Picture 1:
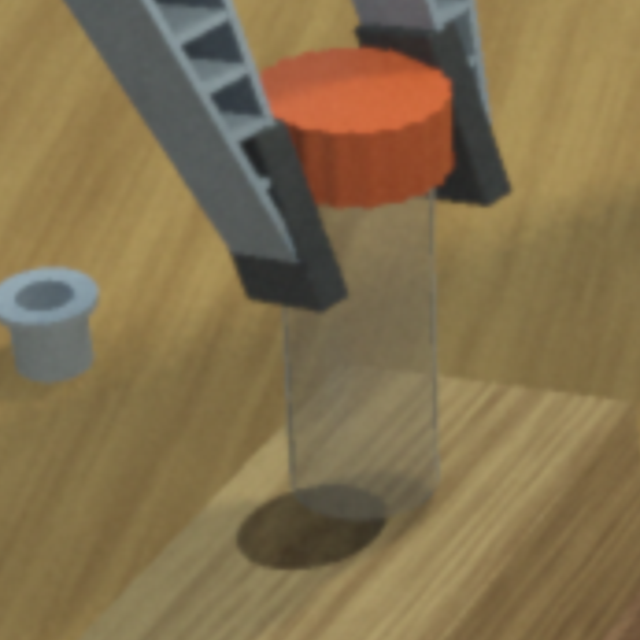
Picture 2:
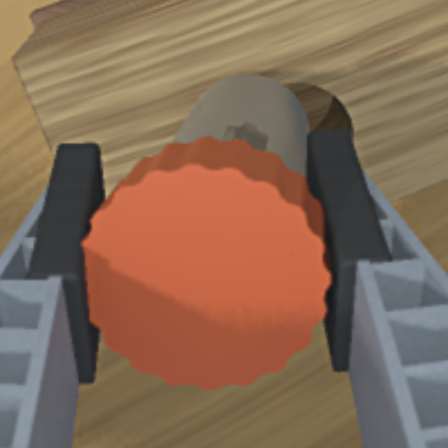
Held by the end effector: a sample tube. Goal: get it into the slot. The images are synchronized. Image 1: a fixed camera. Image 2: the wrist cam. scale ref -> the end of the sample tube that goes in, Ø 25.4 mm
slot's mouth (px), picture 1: (312, 526)
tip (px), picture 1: (365, 483)
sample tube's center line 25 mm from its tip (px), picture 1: (361, 360)
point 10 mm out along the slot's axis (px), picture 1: (301, 479)
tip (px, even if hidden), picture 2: (248, 132)
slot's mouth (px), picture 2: (293, 140)
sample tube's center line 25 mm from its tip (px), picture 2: (237, 167)
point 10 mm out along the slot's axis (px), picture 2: (298, 157)
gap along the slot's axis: 4.7 mm
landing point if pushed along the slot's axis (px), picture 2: (247, 125)
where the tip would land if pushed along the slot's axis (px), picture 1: (370, 505)

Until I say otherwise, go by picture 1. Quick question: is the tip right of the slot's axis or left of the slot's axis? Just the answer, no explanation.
right

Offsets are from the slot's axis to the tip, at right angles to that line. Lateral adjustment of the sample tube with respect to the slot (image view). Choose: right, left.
Left

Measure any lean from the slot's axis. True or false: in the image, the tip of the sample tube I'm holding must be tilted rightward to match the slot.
True

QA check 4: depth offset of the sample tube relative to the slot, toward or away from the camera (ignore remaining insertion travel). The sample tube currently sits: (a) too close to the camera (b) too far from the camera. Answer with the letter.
b

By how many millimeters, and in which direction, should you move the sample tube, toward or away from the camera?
2.5 mm toward the camera

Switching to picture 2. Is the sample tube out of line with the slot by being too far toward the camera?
Yes
